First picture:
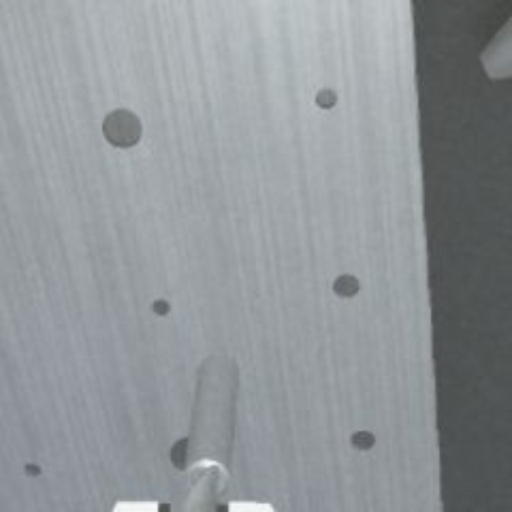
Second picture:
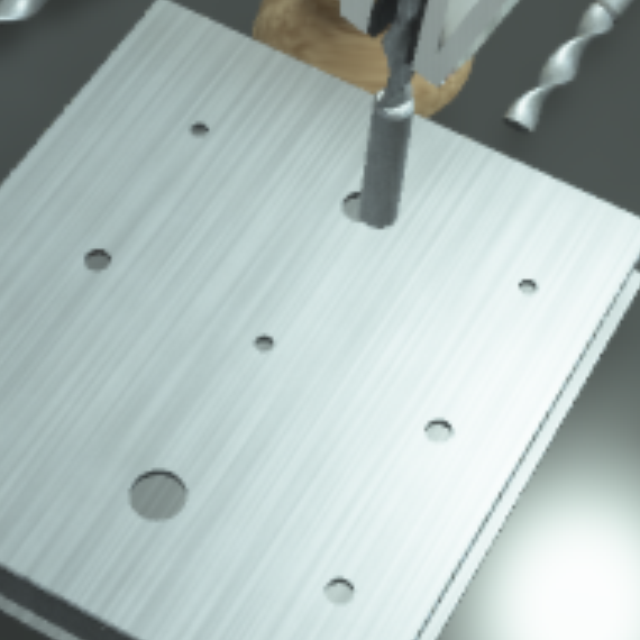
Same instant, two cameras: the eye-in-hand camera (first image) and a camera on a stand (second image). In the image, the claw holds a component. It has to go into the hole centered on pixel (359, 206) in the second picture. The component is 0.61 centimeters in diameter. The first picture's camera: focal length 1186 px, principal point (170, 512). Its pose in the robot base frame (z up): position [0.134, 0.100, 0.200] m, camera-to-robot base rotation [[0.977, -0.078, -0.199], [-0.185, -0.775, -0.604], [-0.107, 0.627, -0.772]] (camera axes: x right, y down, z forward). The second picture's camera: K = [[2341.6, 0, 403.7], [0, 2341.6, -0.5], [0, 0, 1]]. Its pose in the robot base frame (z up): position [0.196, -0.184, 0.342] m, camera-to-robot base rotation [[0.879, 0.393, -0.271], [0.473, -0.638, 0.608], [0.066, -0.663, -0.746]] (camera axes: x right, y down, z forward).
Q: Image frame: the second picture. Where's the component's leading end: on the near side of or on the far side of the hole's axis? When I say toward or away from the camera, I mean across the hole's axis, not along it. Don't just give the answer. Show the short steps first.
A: The second picture: leading end at (377, 214), hole at (359, 206)
The first picture: leading end at (218, 370), hole at (122, 128)
Let g be the gap along the axis, d the offset away from the second picture's camera, and s the offset to the right in the second picture
s ≈ 3.0 mm
In the second picture it looks -1.0 mm out along the axis: 0.6 g + 0.8 d - 0.01 s = -1.0
In the first picture it looks 26.1 mm out along the axis: 0.39 g - 0.51 d - 0.77 s = 26.1
Solving: g = 36.0 mm, d = -28.2 mm
Answer: Near side
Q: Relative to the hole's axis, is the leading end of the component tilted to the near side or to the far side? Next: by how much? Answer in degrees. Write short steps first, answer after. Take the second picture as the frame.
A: If it were straight, the component would be seen about 36° from end-on
It's seen about 37° from end-on
Its rear end leans 37 - 36 = 1° to the far side, so its leading end points to the near side
Answer: Near side, 1 degree
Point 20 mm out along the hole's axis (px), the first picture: (103, 180)
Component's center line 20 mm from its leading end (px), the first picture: (210, 448)
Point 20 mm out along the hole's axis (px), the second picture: (366, 134)
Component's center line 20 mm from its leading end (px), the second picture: (389, 133)
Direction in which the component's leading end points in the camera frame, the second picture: [-0.09, 0.67, 0.74]
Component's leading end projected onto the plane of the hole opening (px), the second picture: (365, 346)
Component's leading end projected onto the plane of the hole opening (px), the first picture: (235, 256)
